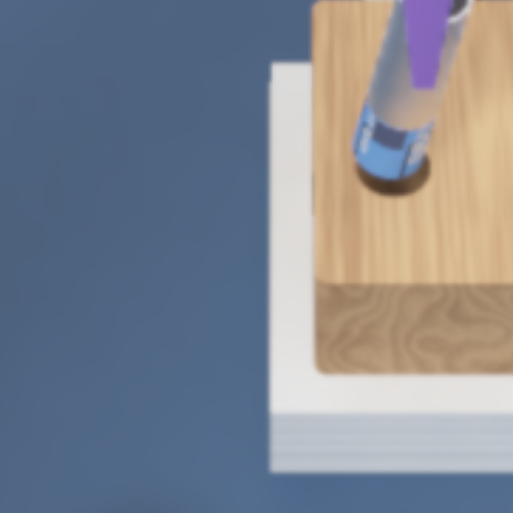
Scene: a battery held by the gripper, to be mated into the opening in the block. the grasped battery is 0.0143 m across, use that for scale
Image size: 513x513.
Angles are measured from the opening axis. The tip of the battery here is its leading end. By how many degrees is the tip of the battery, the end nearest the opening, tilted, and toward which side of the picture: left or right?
9° to the left

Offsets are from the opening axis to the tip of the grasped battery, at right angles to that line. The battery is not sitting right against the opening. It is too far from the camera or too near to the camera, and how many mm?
Too far from the camera, by 2 mm.

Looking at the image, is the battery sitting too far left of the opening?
Yes

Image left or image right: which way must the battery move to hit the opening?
Image right

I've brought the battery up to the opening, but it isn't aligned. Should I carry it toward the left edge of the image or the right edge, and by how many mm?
The right edge, 1 mm
